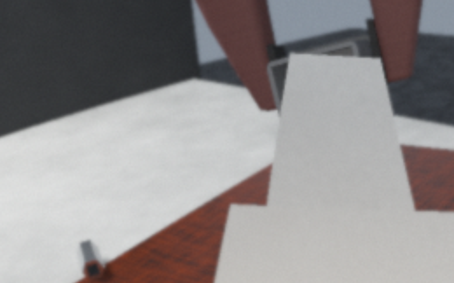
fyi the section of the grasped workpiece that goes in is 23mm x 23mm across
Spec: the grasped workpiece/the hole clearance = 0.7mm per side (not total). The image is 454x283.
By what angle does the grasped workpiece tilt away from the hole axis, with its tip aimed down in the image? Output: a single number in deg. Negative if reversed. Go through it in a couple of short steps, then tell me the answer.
Tip at (332, 97)
50 mm back along its center line: (335, 201)
If it were straight, that would be at (273, 128)
The difference has a component of 76.6 px down in the image
At about 5.25 px/mm, that's 76.6 / 5.25 = 14.6 mm
Its back end leans asin(14.6 / 50) = 17° that way, so its tip points up in the image
Answer: -17
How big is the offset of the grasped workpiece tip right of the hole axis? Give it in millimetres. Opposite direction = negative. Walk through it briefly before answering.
Tip at (332, 97), hole at (320, 98)
Gap along the axis ≈ 13.1 mm
Pushed straight in, it lands at (342, 92)
Its miss has a component of 21.8 px right
Scale that way ≈ 3.44 px/mm
Offset = 21.8 / 3.44 = 6.3 mm
Answer: +6.3
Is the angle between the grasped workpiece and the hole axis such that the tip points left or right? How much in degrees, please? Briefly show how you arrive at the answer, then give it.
Tip at (332, 97)
50 mm back along its center line: (335, 201)
If it were straight, that would be at (273, 128)
The difference has a component of 54.1 px right
At about 5.14 px/mm, that's 54.1 / 5.14 = 10.5 mm
Its back end leans asin(10.5 / 50) = 12° that way, so its tip points left
Answer: 12° left
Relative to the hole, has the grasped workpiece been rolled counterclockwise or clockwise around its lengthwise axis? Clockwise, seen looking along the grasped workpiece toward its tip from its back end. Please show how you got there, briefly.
Across its tip, its midline runs from (288, 95) to (375, 99)
Matched to the hole, that would run from (290, 109) to (374, 85)
So it's rolled about 20° clockwise
Answer: clockwise
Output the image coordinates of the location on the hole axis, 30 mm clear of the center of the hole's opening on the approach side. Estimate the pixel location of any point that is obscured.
(291, 112)
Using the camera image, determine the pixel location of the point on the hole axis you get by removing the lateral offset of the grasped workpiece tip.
(309, 103)
